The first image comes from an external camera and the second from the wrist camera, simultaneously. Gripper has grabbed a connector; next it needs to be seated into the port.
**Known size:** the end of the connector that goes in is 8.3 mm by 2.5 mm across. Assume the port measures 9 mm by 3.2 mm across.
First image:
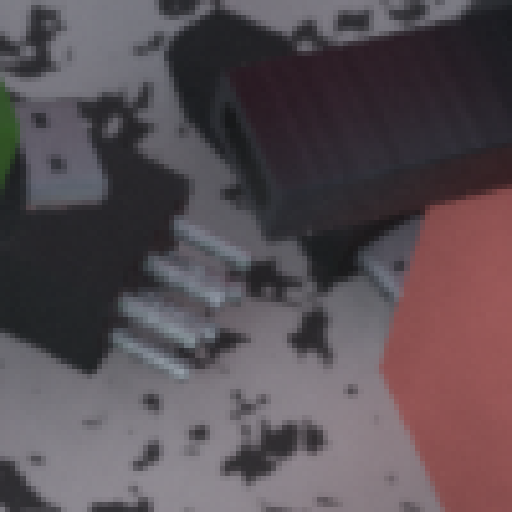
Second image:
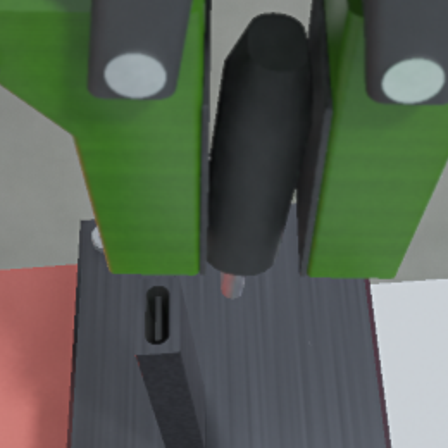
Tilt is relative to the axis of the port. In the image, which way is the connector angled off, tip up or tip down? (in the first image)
Tip down
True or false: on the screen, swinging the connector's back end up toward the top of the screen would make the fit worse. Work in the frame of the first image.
True
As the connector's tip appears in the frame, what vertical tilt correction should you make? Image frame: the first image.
Tip tilted up
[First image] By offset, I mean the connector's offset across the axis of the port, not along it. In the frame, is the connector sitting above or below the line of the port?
Above
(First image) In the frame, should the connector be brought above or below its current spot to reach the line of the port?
Below
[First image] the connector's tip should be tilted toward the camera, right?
yes
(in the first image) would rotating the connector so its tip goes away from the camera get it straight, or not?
no
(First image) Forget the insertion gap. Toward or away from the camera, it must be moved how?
Away from the camera
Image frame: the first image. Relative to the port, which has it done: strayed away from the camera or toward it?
toward
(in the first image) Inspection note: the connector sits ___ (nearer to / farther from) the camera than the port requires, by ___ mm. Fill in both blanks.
Nearer to, 11 mm
